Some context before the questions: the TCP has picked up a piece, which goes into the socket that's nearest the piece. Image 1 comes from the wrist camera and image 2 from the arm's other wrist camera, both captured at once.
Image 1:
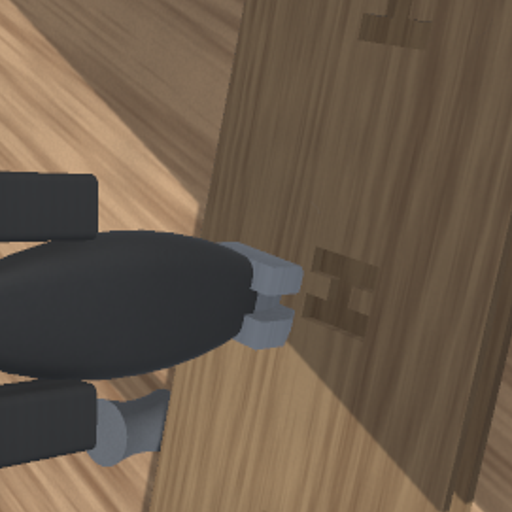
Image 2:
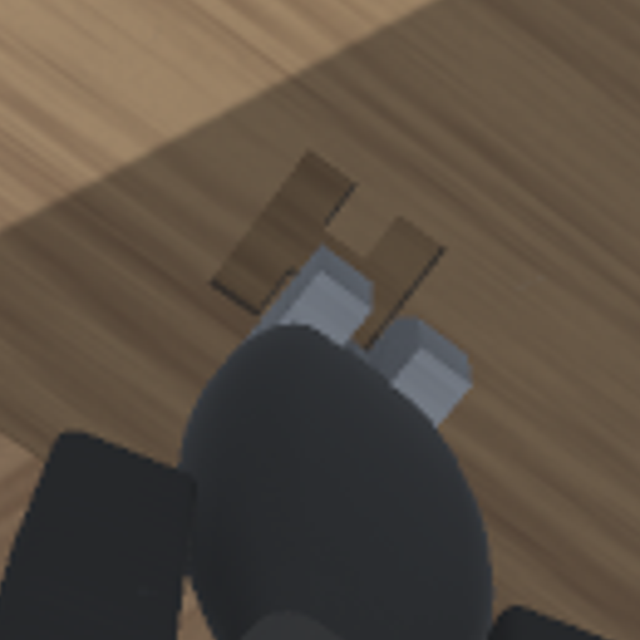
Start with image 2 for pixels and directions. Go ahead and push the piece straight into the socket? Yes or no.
No. Move the piece 1.0 mm left and 1.4 mm towards the camera. Then push it straight in.

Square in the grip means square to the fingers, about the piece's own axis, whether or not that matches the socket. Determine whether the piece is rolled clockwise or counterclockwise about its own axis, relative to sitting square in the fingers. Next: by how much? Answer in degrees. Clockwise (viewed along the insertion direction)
15 deg clockwise
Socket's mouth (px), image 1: (339, 293)
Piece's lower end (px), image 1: (274, 291)
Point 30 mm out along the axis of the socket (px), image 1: (238, 302)
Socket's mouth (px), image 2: (327, 267)
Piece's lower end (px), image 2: (337, 355)
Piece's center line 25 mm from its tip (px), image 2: (336, 460)
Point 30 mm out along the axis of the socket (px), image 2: (324, 371)
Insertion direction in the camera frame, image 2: [0.00, -0.38, 0.92]
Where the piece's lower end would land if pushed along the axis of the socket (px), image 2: (338, 282)
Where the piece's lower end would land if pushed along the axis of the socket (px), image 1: (343, 286)

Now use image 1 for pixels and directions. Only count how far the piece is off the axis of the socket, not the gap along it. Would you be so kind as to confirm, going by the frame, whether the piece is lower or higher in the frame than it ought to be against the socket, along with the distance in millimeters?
Higher, 1.3 mm
